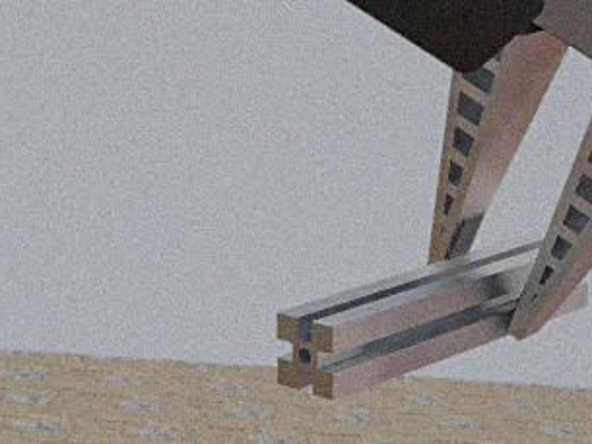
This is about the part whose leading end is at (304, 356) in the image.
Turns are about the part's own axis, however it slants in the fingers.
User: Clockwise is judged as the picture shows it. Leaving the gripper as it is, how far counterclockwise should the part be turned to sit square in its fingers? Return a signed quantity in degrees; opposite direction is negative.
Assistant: -25

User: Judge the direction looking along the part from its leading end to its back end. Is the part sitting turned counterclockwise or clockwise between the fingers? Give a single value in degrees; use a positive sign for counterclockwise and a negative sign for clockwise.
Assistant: 25

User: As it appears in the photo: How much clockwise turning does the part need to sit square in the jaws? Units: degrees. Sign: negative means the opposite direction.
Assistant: 25

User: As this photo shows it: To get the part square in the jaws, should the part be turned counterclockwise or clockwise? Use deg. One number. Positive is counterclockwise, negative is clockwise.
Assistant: -25
